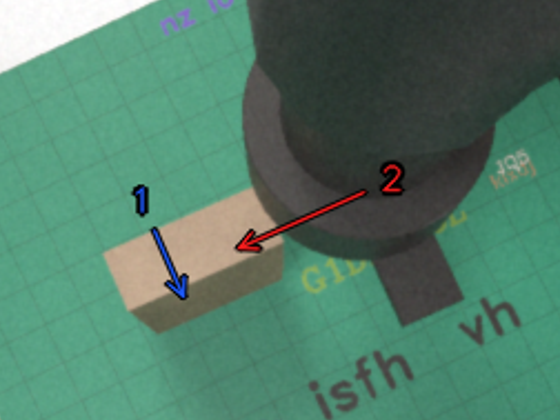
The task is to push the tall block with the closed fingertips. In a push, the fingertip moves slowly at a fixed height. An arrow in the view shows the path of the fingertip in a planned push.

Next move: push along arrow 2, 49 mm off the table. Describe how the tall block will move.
It slides along with almost no turn.
